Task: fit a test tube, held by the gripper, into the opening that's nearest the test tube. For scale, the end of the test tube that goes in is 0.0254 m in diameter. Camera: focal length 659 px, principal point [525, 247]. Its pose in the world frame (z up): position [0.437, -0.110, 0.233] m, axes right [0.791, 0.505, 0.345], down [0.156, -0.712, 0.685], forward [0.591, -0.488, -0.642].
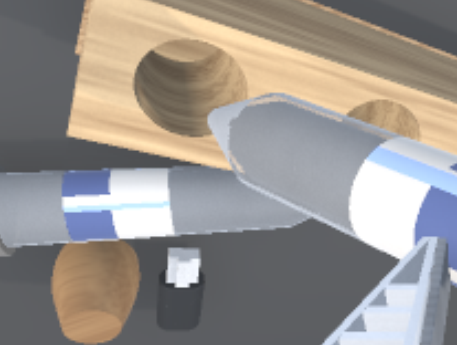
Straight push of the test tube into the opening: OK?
Not yet. Tilt the test tube's tail end 30 degrees left and 4 degrees to the far side, pivoting on its tip. Shift the test tube 4.7 mm left and 8.0 mm to the near side. Then guide it straight in.
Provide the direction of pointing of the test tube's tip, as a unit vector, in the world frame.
[-0.44, -0.39, -0.81]
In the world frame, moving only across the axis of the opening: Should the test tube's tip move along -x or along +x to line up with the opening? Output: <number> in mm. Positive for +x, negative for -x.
-7.4
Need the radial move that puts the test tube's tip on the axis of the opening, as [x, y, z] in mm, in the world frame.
[-7.4, 5.5, -0.9]
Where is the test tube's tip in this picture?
[218, 119]
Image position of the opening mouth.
[193, 90]
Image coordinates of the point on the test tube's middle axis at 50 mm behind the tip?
[348, 174]
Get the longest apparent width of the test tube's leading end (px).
24 px
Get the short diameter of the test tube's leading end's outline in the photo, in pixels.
21 px
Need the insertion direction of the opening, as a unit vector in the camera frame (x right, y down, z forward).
[-0.43, -0.55, 0.72]
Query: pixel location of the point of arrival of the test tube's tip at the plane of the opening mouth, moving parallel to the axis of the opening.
[217, 116]
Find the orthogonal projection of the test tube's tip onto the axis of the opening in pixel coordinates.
[193, 92]
